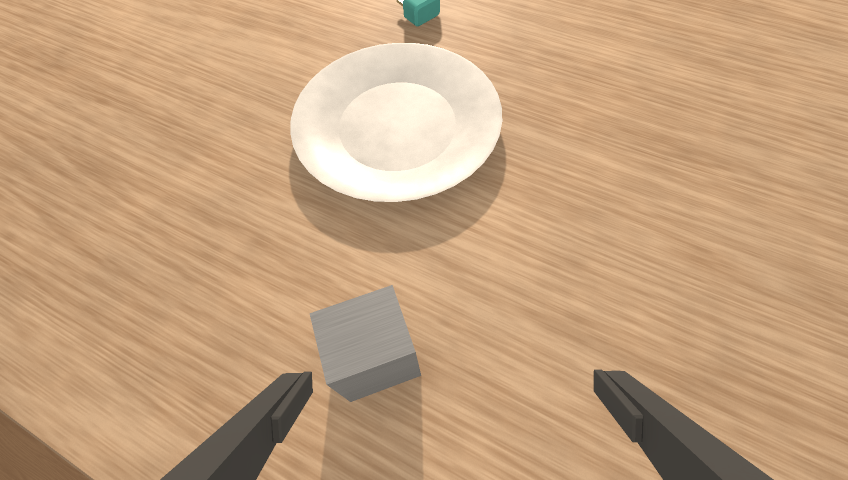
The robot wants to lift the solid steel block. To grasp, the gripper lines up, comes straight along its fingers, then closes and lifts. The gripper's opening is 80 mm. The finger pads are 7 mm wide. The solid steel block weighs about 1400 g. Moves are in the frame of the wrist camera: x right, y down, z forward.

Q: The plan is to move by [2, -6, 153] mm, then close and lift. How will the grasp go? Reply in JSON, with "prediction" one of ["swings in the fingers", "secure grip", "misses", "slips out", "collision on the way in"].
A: {"prediction": "collision on the way in"}
